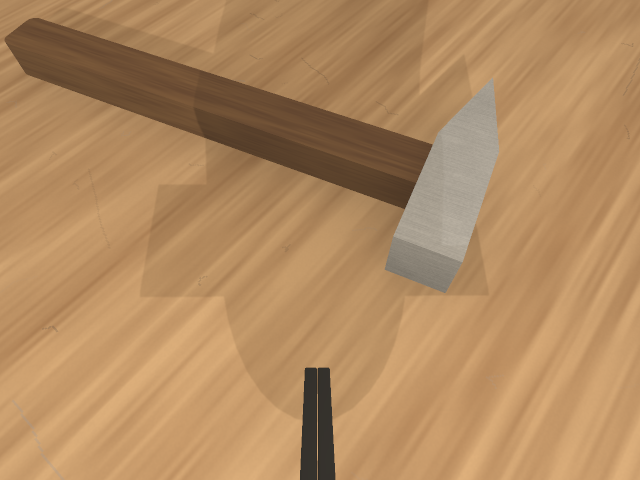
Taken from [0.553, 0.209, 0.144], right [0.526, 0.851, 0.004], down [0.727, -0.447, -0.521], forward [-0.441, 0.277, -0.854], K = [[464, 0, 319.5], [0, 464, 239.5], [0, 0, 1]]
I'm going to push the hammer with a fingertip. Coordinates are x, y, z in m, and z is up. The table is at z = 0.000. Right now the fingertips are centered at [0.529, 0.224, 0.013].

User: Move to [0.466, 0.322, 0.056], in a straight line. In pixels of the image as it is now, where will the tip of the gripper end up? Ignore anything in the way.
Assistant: [481, 23]

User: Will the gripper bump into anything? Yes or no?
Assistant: No

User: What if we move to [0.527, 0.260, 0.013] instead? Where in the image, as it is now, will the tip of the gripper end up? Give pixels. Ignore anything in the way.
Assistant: [417, 331]
